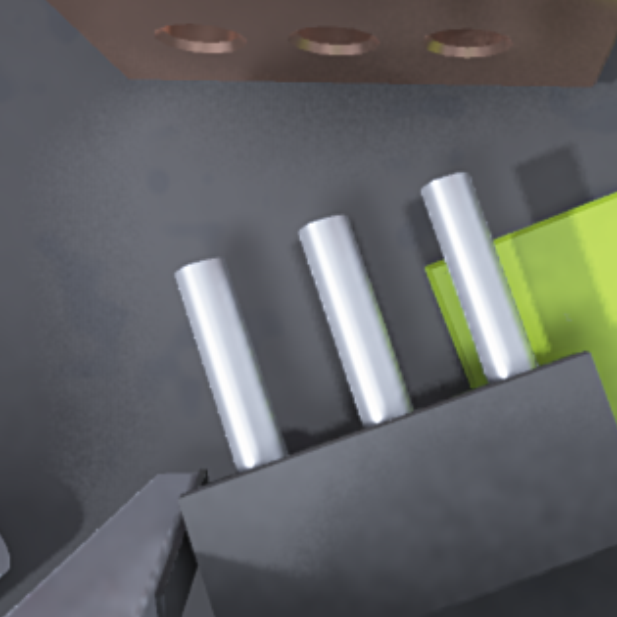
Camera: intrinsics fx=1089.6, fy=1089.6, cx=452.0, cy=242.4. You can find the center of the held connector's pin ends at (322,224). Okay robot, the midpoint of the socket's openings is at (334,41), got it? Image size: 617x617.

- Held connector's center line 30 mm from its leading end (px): (429,536)
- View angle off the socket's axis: 72 degrees
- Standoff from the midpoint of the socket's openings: 15.9 mm
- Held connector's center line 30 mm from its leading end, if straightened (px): (311,556)
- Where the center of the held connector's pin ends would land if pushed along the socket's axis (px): (328,58)

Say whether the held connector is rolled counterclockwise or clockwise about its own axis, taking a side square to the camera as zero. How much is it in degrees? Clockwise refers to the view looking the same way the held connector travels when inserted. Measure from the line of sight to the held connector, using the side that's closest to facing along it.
Counterclockwise, 4 degrees

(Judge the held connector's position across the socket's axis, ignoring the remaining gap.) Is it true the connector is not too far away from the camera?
No
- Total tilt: 20 degrees
